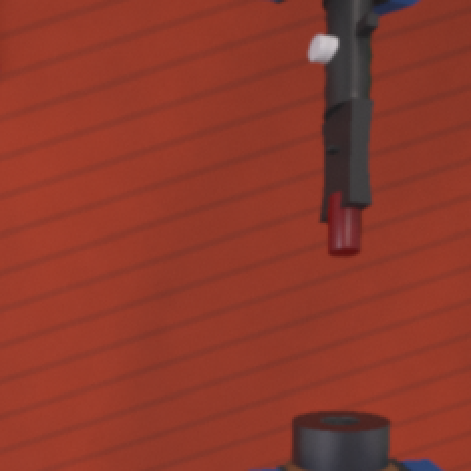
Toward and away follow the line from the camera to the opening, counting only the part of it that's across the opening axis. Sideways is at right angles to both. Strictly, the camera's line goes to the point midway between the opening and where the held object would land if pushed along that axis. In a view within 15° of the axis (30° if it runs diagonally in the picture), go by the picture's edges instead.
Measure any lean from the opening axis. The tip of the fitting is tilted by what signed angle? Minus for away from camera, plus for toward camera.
+21°
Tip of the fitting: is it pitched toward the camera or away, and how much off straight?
Toward, 21°
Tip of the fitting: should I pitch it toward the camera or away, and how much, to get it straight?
Away, 21°
